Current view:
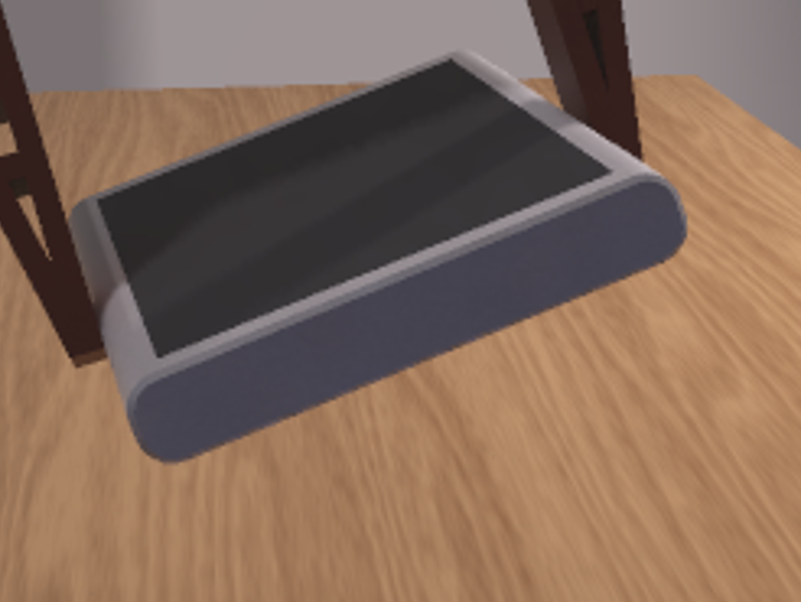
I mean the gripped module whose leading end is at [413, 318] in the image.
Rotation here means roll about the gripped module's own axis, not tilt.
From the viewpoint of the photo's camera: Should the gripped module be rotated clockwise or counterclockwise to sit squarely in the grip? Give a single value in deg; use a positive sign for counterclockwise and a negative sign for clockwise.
-5.4

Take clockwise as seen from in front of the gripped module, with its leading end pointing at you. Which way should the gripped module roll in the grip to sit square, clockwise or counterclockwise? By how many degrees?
5.4° clockwise

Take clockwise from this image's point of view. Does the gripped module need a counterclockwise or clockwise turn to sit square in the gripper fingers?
Clockwise
